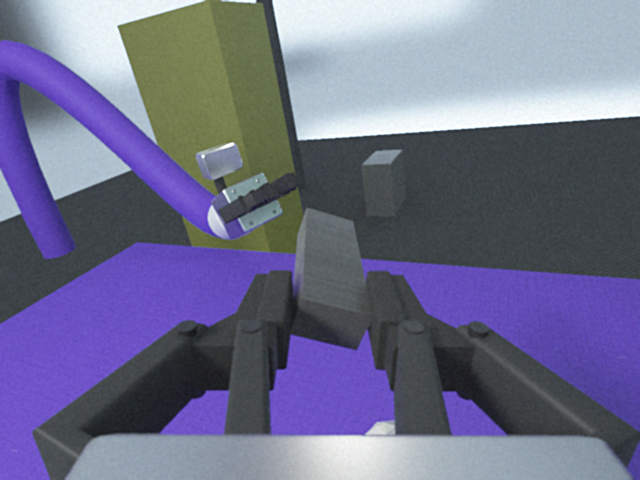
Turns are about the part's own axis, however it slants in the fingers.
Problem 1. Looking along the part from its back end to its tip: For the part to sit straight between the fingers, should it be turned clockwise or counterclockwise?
Counterclockwise
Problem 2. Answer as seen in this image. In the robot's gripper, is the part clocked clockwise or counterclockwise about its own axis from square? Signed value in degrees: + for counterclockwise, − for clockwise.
-18
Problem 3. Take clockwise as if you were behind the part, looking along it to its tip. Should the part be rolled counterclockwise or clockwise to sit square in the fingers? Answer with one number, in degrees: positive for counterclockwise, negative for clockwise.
18
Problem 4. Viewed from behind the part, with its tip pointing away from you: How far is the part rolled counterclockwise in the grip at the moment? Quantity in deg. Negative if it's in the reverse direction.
-18
